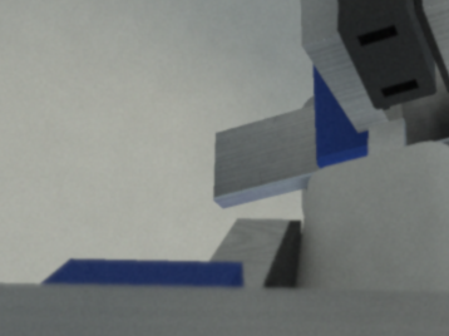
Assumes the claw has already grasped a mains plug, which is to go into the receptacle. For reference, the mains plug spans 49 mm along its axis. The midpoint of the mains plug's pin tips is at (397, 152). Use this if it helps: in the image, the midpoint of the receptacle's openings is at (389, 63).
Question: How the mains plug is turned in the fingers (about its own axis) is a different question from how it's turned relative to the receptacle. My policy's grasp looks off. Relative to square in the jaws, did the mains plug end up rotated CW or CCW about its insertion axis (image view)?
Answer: CCW
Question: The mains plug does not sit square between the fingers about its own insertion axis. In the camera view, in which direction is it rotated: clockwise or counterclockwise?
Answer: Counterclockwise
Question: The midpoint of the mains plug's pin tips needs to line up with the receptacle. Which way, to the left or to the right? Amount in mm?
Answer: Left, 1.2 mm
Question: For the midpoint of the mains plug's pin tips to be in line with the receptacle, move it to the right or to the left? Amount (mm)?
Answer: Left, 1.2 mm
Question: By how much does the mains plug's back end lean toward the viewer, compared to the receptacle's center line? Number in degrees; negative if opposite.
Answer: 9
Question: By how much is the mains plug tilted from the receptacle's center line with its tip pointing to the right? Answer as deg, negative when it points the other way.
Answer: 1
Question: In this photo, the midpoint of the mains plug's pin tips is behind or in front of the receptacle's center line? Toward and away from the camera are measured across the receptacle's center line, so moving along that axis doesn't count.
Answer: Behind
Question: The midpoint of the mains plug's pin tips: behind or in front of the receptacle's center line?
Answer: Behind
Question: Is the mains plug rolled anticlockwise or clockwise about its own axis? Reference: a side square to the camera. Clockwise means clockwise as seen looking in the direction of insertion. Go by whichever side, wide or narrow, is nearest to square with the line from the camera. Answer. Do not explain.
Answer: Anticlockwise
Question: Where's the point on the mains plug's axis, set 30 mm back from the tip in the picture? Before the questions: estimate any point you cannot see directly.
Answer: (398, 273)
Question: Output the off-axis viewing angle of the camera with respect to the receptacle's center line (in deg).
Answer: 39°
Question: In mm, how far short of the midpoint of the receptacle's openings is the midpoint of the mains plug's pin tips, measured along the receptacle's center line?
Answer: 15.5 mm
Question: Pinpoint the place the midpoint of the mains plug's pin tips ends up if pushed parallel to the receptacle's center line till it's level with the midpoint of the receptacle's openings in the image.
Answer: (396, 94)
